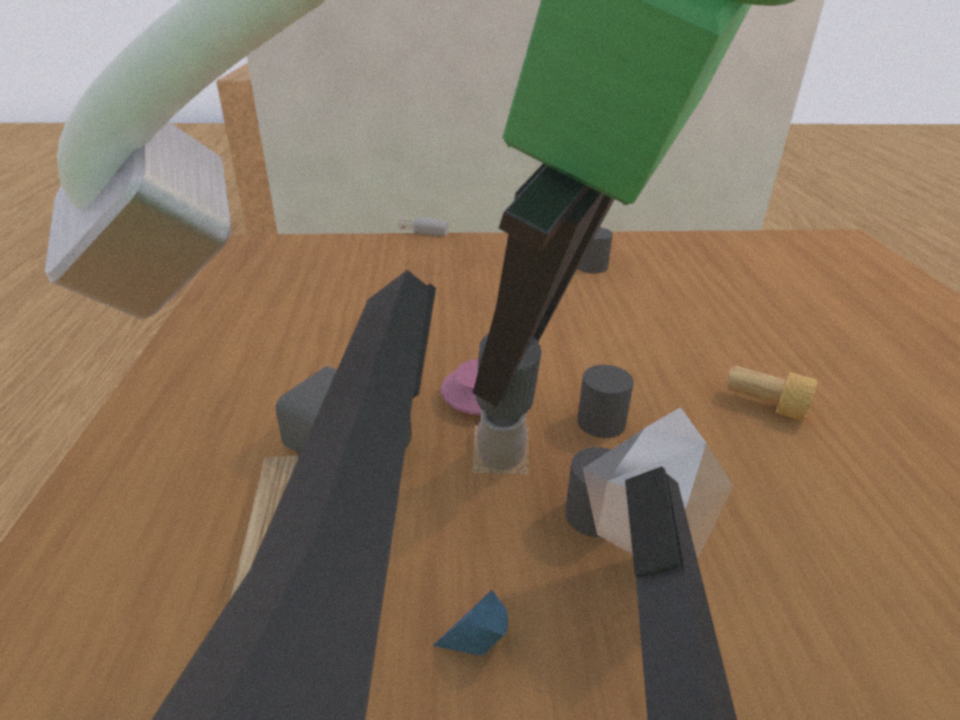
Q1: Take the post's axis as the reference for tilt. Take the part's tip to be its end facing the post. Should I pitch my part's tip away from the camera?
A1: Yes.
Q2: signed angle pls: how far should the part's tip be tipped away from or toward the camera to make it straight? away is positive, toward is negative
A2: +7.2°
